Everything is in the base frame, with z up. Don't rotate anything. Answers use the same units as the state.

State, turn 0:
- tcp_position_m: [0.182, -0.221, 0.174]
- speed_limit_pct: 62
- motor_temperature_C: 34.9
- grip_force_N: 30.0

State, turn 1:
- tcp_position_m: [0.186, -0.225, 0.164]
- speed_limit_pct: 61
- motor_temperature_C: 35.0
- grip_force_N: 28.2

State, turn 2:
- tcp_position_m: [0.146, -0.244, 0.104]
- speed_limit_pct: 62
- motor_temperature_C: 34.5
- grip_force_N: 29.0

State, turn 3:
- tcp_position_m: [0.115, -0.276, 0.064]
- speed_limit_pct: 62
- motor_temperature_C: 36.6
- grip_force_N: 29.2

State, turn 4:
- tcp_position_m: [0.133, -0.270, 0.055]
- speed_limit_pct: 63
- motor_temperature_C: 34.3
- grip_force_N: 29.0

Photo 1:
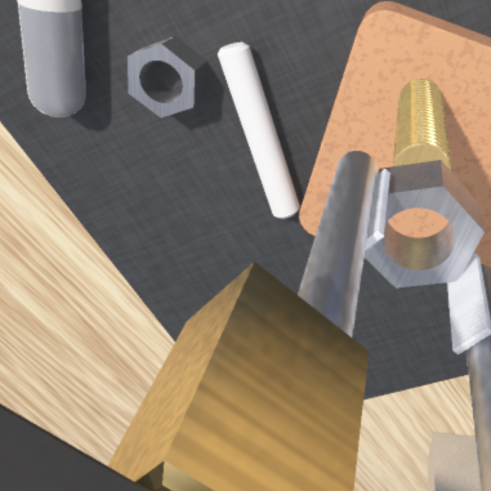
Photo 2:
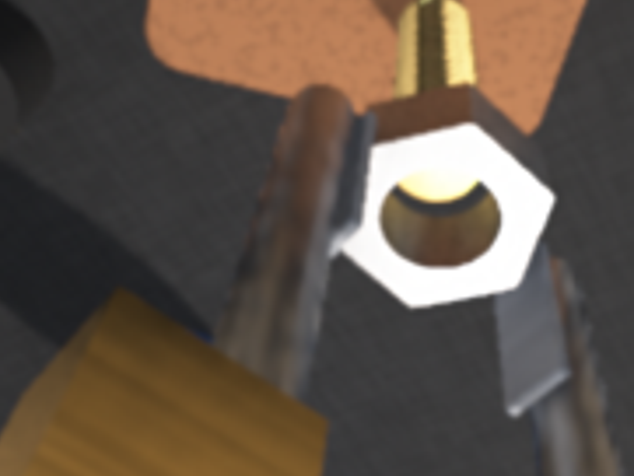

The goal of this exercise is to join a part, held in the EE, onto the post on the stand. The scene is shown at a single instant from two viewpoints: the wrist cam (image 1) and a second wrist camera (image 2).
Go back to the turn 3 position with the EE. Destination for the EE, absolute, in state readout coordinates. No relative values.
[0.115, -0.276, 0.064]
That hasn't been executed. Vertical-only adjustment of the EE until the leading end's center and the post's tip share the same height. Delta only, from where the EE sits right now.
[0.000, 0.000, -0.011]
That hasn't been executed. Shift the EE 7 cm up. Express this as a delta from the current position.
[0.000, 0.000, 0.070]
